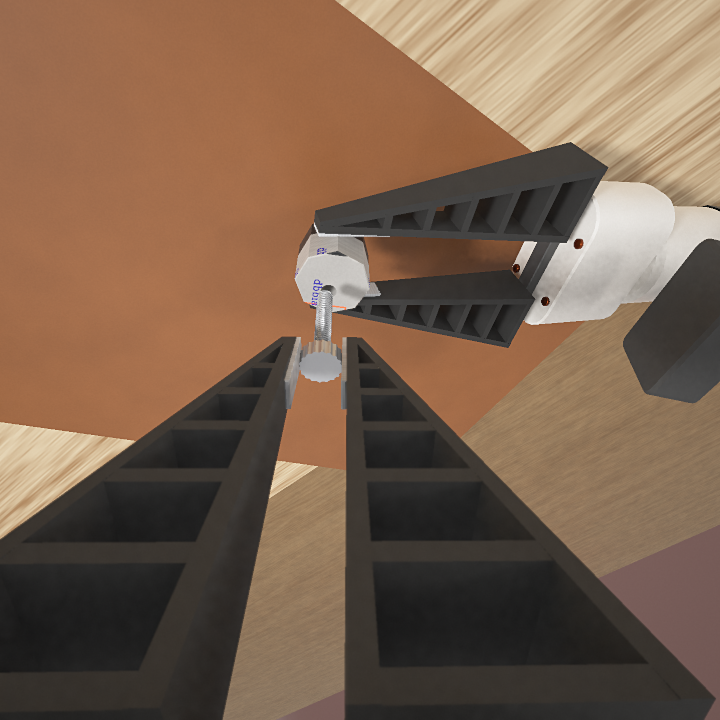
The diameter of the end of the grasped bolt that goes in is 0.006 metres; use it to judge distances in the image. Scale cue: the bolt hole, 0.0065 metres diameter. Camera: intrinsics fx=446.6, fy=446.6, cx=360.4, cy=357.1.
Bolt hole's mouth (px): (328, 291)
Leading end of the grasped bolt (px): (325, 296)
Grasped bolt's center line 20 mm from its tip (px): (323, 329)
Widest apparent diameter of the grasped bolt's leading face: 15 px
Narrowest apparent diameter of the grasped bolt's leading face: 12 px
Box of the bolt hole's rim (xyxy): [320, 284, 336, 297]
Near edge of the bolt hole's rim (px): (329, 284)
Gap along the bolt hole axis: 9.3 mm
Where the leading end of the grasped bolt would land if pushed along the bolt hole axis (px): (326, 282)
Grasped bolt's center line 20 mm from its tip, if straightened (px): (323, 329)
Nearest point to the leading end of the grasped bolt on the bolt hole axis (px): (327, 305)
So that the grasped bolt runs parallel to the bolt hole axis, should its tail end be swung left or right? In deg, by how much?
0.0 deg
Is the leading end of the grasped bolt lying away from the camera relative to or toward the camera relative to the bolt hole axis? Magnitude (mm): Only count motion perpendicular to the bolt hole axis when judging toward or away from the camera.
4.5 mm toward
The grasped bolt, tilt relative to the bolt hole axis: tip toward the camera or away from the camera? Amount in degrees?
0.6 deg away
